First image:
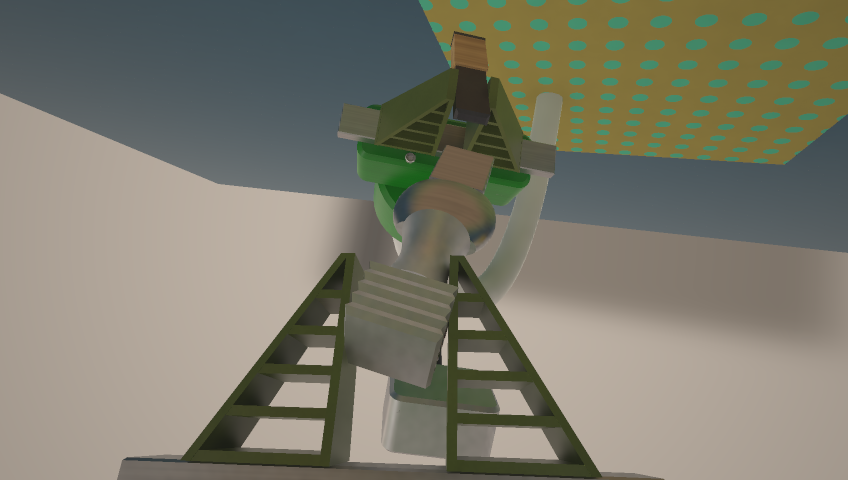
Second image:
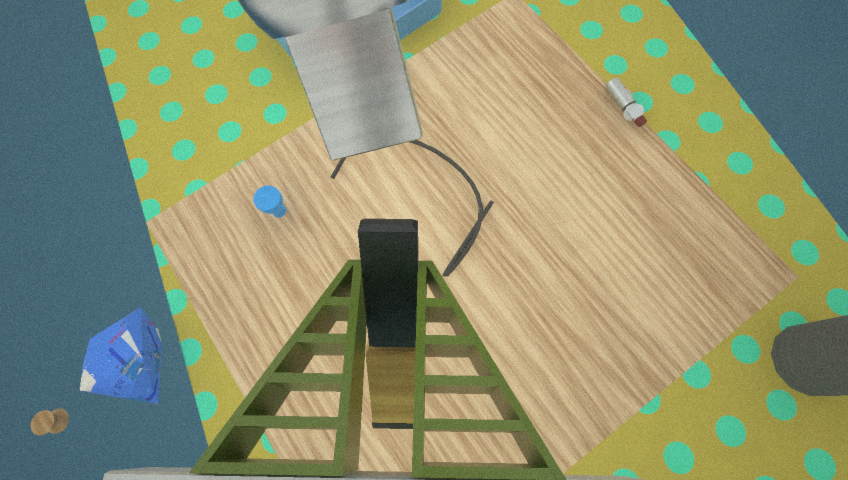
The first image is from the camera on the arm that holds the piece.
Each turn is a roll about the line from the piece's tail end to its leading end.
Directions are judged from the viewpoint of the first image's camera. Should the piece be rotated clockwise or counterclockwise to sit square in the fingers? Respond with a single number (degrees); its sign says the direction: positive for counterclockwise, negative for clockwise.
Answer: 9
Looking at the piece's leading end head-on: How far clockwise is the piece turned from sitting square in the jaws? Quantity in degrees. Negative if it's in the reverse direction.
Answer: -9
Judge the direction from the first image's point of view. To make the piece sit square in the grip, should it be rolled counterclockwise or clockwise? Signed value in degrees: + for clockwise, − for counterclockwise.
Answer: -9
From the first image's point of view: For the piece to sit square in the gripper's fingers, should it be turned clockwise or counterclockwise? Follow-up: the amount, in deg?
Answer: Counterclockwise, 9°
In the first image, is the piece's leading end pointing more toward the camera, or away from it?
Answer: Away
